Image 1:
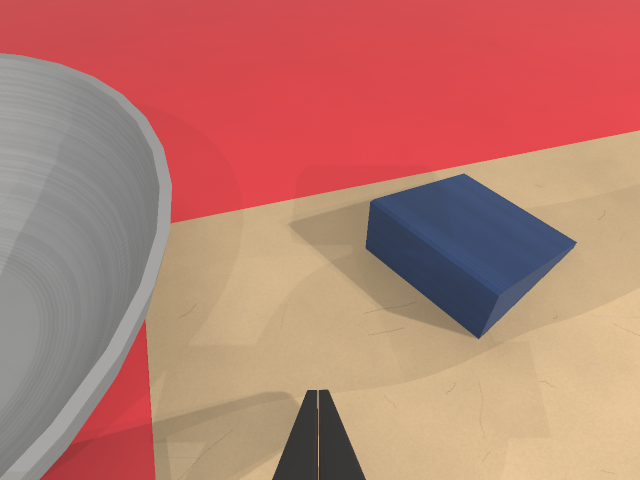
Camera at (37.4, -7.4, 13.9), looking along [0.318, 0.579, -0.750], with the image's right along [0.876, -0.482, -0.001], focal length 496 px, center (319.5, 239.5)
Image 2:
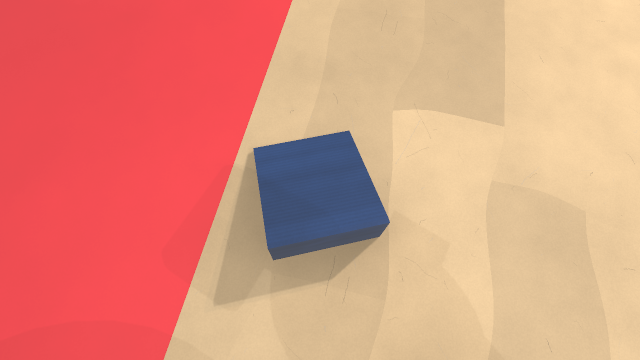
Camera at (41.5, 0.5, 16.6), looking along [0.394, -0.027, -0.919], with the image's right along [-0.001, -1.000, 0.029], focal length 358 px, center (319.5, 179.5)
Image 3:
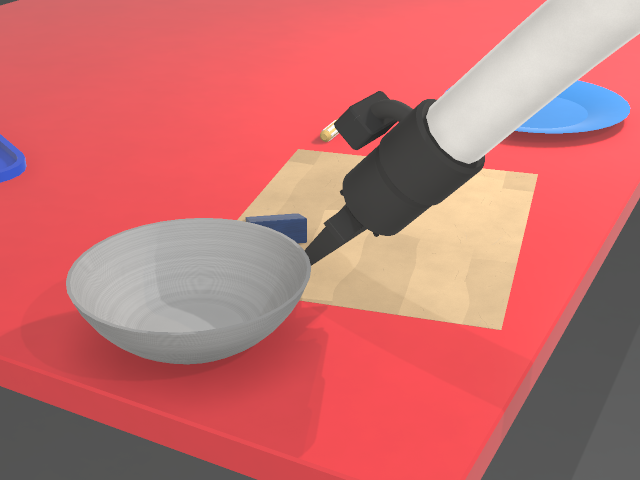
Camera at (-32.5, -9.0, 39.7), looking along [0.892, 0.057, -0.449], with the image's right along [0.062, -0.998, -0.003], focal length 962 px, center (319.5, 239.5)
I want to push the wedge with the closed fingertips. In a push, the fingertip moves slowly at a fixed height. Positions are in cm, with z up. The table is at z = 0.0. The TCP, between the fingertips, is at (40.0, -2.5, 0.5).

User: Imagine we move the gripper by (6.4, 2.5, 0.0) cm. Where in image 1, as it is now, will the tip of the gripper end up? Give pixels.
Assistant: (444, 260)

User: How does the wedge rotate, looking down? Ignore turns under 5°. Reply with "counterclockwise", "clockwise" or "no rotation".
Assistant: no rotation
